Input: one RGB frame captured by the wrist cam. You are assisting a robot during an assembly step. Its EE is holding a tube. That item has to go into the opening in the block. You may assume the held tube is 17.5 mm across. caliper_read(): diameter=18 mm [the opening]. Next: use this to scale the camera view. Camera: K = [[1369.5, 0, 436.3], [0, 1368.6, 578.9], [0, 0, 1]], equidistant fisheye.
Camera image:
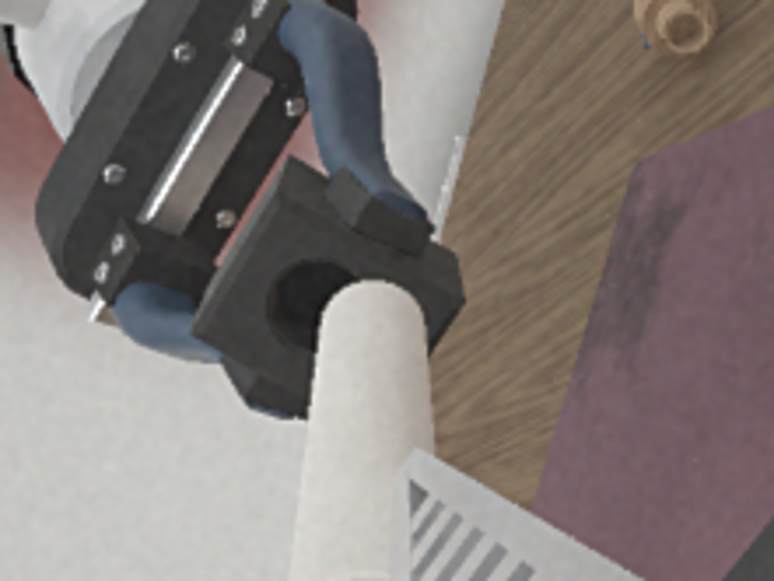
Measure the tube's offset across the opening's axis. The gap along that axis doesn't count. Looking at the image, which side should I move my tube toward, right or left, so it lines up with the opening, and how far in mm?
Left, 9.9 mm
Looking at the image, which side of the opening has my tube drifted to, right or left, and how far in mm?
Right, 9.9 mm
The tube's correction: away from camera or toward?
Away from the camera.
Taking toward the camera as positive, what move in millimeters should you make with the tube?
-5.4 mm
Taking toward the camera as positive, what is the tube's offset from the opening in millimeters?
5.4 mm
